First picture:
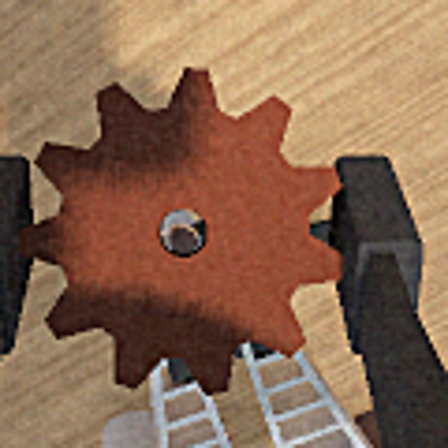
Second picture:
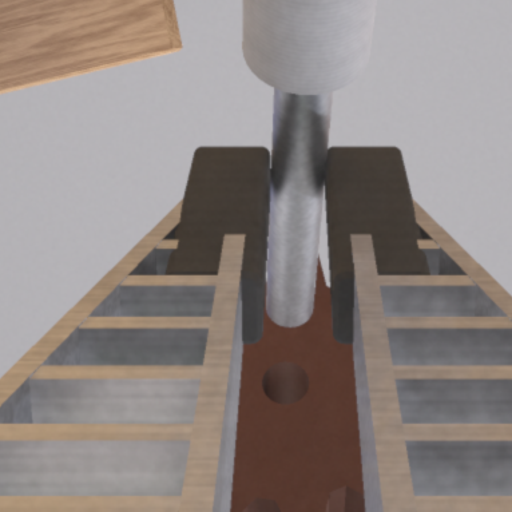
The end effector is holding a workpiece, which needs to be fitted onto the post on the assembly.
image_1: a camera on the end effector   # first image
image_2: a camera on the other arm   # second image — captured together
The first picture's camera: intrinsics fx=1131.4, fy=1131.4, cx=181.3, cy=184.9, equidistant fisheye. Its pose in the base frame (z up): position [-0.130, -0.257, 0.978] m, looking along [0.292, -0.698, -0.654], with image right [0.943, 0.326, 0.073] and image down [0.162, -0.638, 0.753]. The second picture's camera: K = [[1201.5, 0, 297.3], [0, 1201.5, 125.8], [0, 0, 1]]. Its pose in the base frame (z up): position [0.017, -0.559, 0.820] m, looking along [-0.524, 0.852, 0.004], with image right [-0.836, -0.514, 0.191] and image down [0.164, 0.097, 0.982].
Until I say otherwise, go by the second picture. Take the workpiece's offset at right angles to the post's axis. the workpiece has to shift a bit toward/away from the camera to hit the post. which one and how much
toward, 2.5 mm
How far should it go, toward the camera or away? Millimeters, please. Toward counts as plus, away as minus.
+2.5 mm
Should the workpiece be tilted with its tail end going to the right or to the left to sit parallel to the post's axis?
left
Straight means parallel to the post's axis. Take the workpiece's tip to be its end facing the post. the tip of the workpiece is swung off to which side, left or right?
left
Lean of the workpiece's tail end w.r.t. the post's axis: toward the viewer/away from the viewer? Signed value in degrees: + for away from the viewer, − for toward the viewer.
+1
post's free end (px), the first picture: (183, 242)
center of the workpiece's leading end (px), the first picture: (183, 231)
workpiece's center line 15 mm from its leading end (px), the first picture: (183, 232)
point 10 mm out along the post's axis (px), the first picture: (185, 243)
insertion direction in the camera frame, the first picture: [-0.04, 0.03, 1.00]
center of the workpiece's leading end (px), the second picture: (285, 382)
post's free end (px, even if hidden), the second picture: (289, 309)
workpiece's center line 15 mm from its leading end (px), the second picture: (286, 425)
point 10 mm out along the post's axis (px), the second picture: (287, 345)
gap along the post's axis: 25.7 mm
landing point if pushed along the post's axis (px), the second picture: (291, 293)
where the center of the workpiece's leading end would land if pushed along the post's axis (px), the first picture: (177, 230)
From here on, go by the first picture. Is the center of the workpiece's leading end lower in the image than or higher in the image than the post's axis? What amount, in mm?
higher, 2.3 mm
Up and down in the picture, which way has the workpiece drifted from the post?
Up
